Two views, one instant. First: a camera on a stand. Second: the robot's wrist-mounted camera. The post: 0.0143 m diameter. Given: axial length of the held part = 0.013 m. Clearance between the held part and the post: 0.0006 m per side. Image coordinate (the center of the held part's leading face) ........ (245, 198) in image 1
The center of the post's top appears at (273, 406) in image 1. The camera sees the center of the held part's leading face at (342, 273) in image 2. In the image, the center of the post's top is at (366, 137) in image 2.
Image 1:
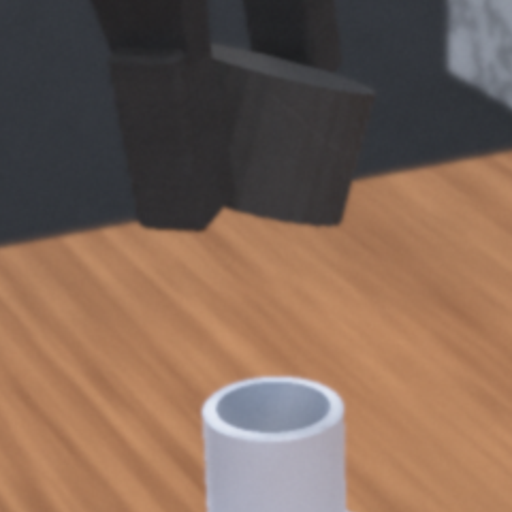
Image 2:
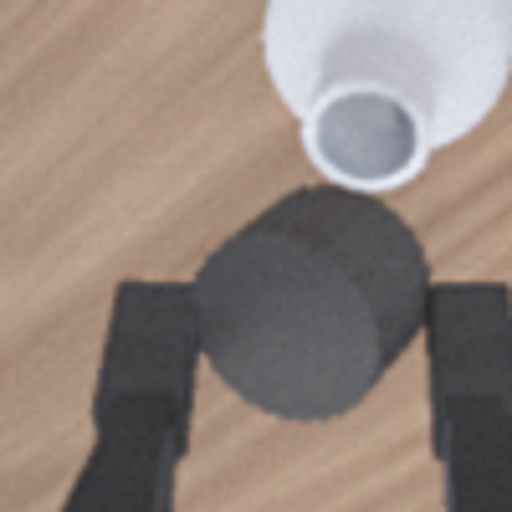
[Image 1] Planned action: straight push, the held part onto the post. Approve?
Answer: Not yet. Tilt the held part's tail end 16° to the left and 12° nearer to the camera, pivoting on its leading end. Move the held part 2 mm to the right. Then slide it straight on.
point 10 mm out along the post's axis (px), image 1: (270, 316)
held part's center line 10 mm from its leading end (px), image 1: (270, 98)
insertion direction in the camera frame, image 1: [0.02, 0.91, 0.41]
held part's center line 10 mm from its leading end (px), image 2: (296, 316)
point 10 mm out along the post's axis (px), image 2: (354, 186)
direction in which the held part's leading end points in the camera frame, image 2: [0.41, -0.20, 0.89]
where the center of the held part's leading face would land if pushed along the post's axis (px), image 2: (368, 152)
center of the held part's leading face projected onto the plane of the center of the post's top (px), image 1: (253, 405)
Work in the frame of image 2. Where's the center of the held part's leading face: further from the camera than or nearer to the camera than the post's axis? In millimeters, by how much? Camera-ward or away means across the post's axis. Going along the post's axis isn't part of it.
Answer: 2 mm further
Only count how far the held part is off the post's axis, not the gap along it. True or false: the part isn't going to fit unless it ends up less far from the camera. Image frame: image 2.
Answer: True
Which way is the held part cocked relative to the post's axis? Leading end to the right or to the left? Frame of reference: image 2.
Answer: right
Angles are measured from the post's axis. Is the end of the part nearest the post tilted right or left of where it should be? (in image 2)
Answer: right
